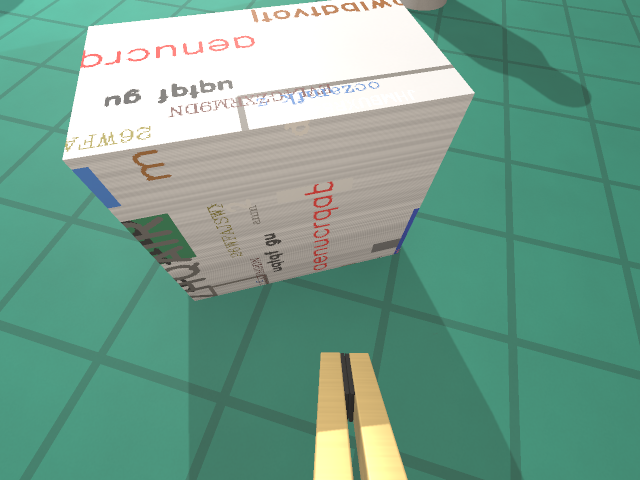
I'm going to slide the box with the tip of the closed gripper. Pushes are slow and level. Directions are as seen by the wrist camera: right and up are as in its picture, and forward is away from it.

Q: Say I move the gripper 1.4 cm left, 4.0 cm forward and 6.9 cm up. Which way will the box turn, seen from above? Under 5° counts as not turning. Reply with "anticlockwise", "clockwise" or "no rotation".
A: anticlockwise
